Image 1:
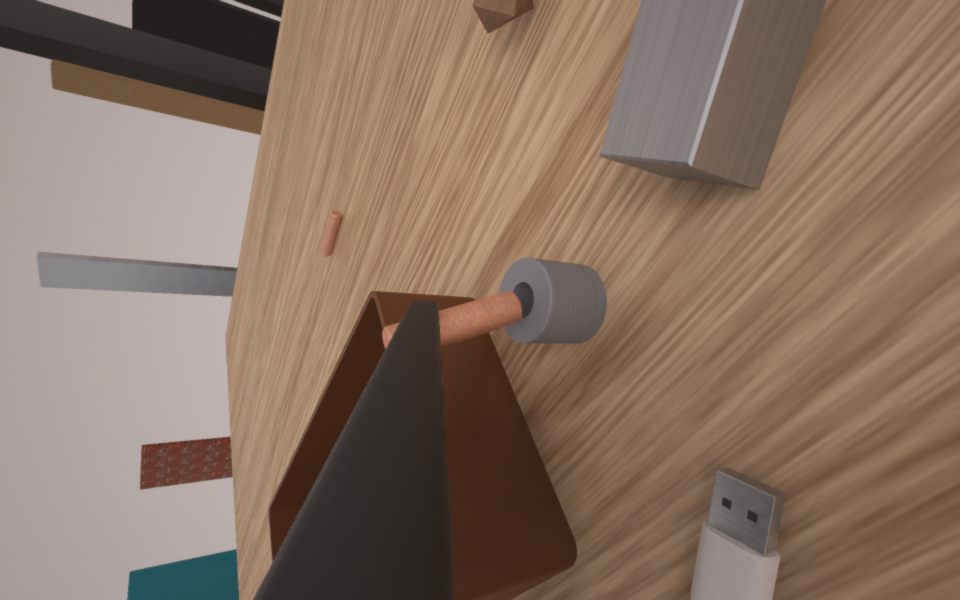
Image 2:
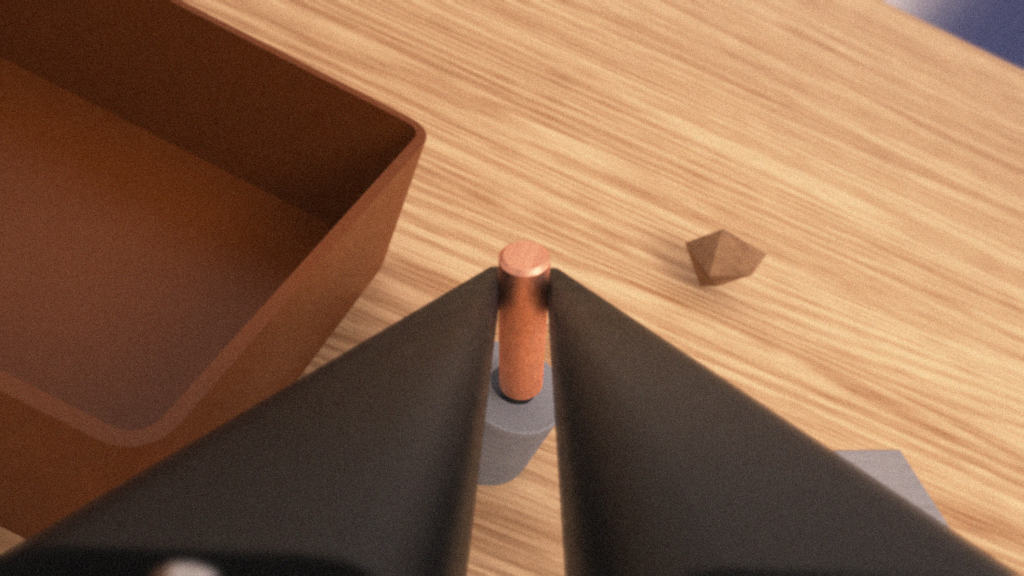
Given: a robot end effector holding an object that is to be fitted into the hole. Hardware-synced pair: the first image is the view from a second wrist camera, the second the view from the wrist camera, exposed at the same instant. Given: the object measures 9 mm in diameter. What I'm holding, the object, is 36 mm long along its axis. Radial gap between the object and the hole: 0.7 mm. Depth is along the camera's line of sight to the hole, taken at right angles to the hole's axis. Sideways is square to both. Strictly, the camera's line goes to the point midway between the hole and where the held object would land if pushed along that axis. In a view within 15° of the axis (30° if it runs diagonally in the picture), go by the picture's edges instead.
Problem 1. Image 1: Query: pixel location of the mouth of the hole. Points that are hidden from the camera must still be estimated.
(522, 300)

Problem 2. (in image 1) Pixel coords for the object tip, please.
(515, 306)

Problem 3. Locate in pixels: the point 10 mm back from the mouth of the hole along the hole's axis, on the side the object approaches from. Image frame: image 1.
(493, 298)

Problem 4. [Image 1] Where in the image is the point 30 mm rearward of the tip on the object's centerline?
(411, 337)

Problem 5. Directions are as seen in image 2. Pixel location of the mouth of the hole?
(513, 384)

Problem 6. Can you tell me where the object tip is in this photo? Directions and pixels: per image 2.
(520, 384)

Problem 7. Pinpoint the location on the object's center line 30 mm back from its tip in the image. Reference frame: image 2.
(523, 281)

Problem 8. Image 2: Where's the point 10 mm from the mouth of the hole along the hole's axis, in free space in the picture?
(530, 355)

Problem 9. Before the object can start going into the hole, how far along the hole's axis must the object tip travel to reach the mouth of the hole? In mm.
4.4 mm

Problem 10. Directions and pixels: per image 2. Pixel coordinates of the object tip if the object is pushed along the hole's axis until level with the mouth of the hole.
(513, 397)

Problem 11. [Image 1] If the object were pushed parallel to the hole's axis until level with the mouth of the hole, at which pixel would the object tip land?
(528, 306)

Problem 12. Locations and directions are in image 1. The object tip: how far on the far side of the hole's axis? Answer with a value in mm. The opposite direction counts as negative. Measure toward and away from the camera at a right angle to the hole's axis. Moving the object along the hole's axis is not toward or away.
-2.9

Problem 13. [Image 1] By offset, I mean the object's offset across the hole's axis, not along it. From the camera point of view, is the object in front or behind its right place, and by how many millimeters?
In front, 2.9 mm

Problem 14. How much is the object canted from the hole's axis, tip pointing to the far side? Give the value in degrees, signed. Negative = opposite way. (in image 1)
-9

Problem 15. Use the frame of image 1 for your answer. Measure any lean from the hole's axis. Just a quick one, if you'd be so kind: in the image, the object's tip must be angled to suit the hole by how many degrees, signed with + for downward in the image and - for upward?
+18°
